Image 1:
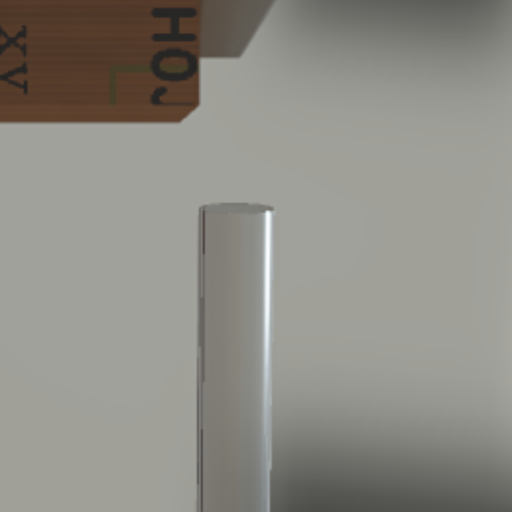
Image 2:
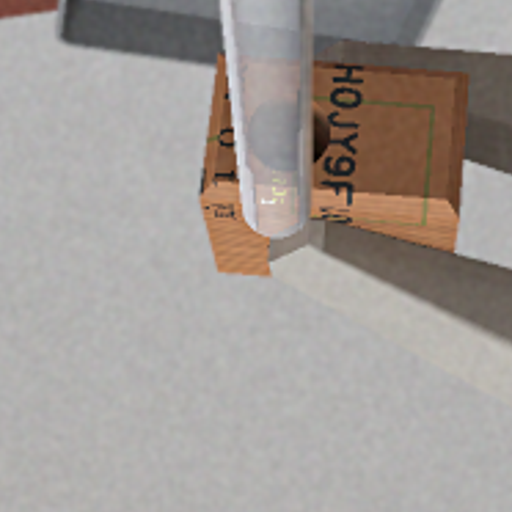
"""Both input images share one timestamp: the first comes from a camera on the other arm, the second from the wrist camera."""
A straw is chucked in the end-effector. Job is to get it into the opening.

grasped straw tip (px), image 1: (236, 208)
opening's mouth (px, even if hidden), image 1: (108, 102)
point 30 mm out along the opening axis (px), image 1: (110, 376)
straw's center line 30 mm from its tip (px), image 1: (233, 478)
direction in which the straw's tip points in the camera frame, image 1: [0.00, -0.99, -0.14]
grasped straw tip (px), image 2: (276, 204)
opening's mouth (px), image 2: (288, 132)
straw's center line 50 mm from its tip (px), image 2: (267, 15)
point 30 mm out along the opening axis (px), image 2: (277, 28)
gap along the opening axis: 11.2 mm
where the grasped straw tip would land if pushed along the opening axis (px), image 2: (281, 236)
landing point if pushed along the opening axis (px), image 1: (237, 102)
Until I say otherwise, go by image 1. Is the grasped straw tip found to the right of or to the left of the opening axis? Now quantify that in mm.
right, 13.6 mm
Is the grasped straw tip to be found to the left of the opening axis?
no
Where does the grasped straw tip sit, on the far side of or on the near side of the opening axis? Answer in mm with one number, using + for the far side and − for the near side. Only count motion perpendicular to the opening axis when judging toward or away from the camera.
-0.3
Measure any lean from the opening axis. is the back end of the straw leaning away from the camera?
no
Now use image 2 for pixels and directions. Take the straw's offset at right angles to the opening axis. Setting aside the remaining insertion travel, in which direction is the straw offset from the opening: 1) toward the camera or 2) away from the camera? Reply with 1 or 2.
1
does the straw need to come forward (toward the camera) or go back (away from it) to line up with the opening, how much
back, 13.4 mm
